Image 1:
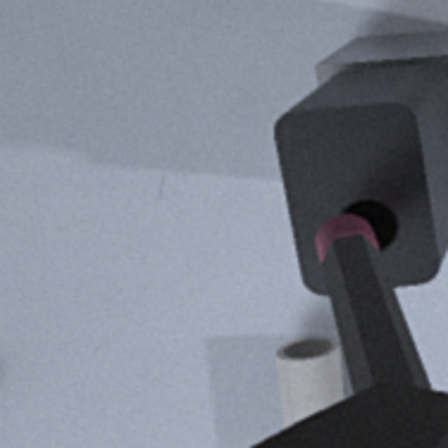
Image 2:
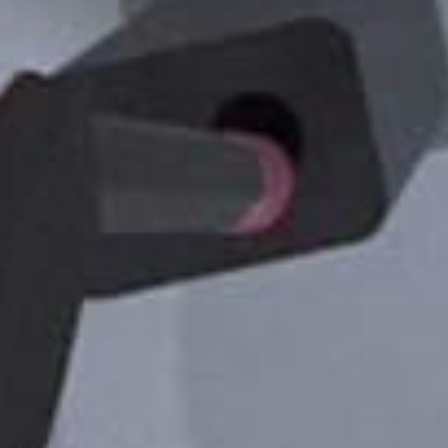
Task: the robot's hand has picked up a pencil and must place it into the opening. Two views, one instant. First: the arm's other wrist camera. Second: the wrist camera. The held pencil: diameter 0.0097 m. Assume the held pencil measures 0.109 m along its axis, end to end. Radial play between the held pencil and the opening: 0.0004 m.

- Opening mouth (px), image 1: x=367, y=226
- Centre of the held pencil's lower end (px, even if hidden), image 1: x=344, y=237
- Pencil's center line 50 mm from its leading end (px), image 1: x=380, y=351
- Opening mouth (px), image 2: x=253, y=142
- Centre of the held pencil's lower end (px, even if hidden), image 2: x=248, y=183
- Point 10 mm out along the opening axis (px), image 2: x=228, y=169
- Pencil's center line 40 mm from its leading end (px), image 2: x=135, y=175
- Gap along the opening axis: 5 mm
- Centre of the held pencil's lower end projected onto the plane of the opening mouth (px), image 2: x=259, y=170
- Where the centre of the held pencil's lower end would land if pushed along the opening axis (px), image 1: x=350, y=229
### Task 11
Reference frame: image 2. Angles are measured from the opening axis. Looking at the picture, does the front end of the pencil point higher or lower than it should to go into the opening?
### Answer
lower
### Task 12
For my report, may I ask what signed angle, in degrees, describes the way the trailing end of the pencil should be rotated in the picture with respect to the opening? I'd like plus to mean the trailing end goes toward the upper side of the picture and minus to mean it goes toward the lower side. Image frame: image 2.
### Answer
-17.9°
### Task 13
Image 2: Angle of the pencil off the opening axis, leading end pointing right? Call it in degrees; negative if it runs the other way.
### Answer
0.1
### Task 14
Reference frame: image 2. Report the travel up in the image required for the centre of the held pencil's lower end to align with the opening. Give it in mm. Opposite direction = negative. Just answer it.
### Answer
3
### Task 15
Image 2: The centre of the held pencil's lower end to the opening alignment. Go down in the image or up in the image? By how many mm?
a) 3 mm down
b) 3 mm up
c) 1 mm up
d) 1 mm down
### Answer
b
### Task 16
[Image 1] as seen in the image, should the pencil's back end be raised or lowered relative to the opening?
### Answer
it should be raised.
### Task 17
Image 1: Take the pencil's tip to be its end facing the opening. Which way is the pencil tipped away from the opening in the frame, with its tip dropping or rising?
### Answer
rising
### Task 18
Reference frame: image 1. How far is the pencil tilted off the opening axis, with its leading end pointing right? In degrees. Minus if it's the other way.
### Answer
-17.7
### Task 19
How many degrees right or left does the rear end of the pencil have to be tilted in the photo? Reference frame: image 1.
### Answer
17.7° left.
